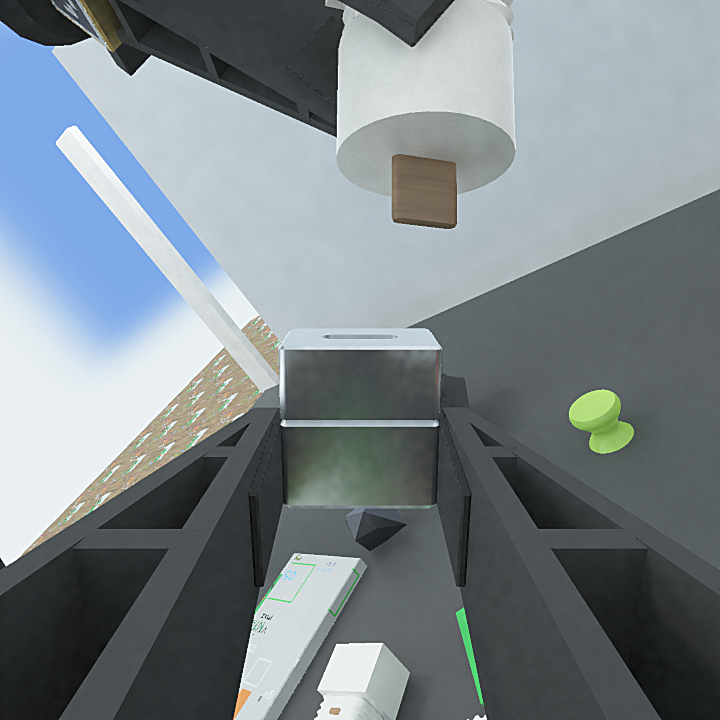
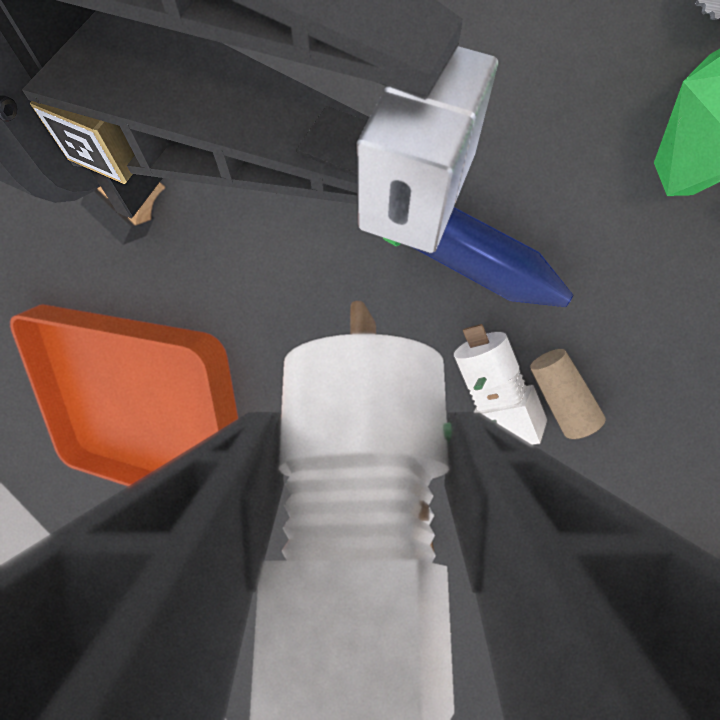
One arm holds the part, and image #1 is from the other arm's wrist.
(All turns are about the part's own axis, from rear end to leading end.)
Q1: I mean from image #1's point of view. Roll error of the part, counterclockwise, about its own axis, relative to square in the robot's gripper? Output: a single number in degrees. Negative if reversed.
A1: -15

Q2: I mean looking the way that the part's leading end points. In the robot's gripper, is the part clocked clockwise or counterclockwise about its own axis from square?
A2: counterclockwise

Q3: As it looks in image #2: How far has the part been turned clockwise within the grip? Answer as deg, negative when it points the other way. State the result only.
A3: -15

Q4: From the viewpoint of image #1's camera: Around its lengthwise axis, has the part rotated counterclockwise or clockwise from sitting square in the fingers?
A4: clockwise

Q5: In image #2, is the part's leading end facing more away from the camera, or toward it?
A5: away
